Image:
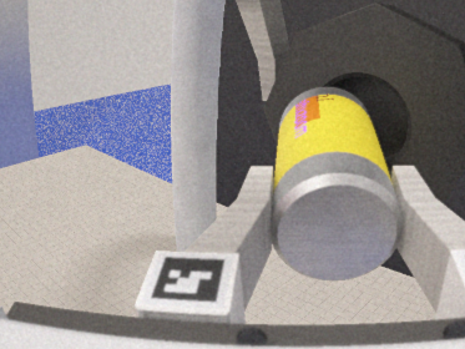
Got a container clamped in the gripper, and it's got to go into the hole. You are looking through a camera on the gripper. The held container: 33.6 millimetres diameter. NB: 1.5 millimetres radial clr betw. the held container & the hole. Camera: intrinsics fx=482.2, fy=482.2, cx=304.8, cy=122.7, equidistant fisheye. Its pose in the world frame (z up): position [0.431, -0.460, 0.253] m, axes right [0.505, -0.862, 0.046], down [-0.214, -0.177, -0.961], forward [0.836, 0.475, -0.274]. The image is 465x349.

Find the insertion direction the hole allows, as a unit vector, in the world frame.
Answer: [0.99, 0.14, -0.04]
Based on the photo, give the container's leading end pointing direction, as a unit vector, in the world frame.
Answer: [0.85, 0.51, 0.12]
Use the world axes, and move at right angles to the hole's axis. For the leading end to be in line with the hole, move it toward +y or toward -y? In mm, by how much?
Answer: -y, 10.7 mm
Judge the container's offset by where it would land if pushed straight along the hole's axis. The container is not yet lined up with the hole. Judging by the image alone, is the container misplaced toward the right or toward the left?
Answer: Toward the left
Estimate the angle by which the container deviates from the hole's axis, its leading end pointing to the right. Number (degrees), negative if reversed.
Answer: -22.1
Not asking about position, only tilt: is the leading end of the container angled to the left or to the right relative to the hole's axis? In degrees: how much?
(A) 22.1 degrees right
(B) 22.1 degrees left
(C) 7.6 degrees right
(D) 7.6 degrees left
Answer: B
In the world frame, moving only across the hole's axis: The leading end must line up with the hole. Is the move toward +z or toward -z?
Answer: +z
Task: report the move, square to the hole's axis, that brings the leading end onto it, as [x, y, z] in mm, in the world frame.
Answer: [1.6, -10.7, 1.1]
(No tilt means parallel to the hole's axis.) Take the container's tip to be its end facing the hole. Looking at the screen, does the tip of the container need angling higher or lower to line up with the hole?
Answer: Lower
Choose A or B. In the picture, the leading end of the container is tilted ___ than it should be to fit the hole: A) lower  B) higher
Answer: B
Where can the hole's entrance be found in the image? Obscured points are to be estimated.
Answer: (358, 125)
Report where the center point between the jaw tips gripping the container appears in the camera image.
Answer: (332, 191)
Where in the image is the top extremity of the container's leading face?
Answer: (326, 90)
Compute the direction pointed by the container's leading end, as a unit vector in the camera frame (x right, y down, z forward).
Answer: [-0.01, -0.39, 0.92]
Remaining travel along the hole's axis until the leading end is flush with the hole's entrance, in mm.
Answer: 6.5 mm
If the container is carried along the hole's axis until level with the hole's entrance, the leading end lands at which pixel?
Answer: (331, 124)
